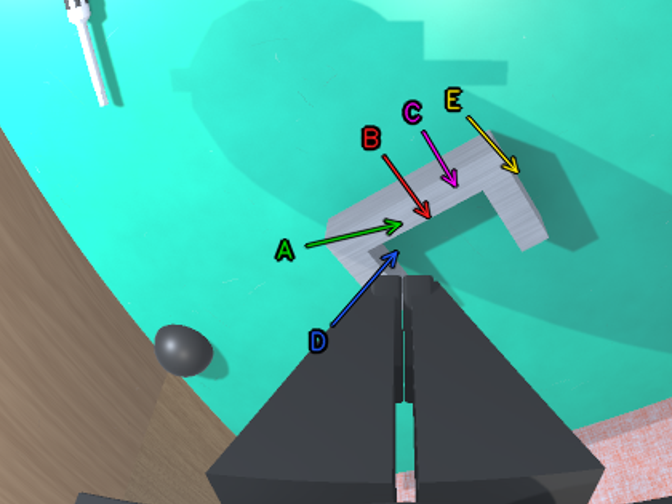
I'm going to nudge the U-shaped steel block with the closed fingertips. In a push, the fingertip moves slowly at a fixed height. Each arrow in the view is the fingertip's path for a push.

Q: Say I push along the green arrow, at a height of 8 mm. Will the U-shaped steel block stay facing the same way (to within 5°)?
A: Yes
